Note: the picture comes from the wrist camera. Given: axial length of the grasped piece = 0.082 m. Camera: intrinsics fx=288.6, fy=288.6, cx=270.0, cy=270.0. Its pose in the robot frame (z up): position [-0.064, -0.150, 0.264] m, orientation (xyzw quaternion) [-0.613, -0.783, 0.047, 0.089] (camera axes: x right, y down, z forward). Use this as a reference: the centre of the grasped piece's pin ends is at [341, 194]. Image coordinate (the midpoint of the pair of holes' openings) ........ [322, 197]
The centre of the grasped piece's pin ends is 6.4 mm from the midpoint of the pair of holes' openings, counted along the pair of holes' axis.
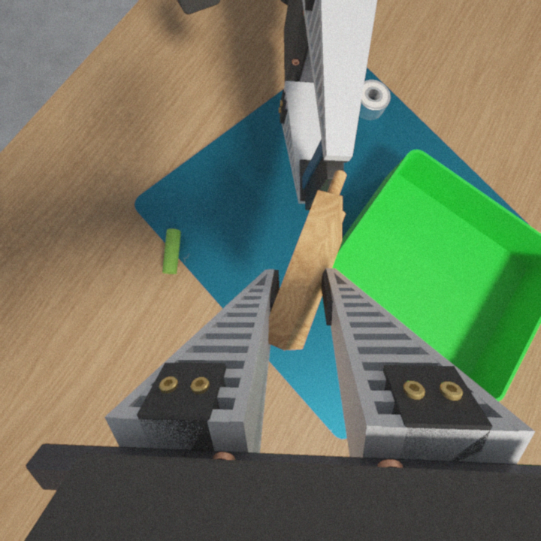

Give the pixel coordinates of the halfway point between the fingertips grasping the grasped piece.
[300, 279]
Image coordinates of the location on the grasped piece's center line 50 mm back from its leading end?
[308, 283]
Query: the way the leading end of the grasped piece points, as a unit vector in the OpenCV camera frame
[0.37, -0.92, 0.15]
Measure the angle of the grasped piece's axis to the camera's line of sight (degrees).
63°
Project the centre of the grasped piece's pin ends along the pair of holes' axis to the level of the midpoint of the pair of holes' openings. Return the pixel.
[340, 183]
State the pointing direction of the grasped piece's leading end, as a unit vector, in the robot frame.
[-0.99, 0.14, 0.05]
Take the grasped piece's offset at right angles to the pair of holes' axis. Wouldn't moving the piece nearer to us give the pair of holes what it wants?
No
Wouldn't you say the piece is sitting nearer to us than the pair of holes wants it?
Yes
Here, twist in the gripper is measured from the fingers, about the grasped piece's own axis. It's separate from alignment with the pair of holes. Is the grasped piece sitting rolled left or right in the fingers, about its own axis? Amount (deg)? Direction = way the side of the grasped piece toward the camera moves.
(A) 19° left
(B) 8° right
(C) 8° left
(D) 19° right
C
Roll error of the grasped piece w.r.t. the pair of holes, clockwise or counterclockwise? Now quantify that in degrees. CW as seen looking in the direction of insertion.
Counterclockwise, 21°
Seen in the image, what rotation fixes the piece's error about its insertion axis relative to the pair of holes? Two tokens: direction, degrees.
clockwise 21
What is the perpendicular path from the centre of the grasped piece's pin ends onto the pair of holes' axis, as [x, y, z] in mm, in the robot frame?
[0.0, -4.9, -19.8]
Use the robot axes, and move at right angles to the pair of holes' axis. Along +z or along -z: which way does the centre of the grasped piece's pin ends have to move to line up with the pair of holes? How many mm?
-z, 19.8 mm
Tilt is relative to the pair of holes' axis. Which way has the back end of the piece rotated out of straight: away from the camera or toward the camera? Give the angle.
Toward the camera, 7°
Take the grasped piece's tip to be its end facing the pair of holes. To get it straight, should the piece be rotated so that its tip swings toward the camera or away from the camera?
Toward the camera
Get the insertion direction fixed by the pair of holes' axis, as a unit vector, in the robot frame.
[-0.97, -0.24, 0.06]
